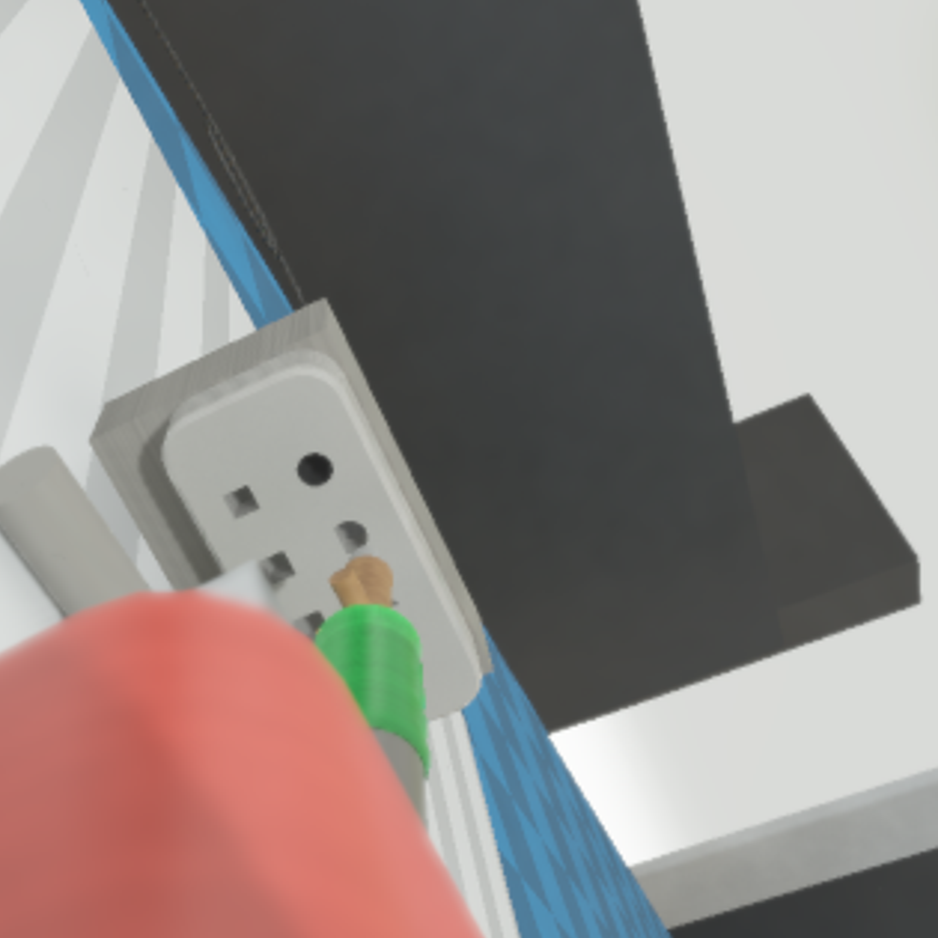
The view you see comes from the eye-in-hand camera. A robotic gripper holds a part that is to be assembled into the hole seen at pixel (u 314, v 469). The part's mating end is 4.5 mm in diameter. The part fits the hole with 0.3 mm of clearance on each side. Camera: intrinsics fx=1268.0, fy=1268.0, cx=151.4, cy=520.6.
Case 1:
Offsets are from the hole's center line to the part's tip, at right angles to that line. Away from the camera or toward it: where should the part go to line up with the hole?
Toward it
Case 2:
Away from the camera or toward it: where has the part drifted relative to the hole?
Away from it
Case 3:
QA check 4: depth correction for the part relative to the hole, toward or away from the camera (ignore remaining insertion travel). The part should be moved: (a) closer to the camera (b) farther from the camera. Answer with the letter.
a
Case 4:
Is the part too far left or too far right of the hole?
right
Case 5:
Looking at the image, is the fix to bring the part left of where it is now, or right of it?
The fix is to bring it left.
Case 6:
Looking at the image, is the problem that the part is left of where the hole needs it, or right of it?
It's right of it.
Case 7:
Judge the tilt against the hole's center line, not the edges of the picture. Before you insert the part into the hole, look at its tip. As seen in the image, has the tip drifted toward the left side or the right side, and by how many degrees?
The right side, 2 degrees
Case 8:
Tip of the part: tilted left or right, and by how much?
Right by 2°
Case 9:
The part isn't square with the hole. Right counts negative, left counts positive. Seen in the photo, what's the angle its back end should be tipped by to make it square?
-2°
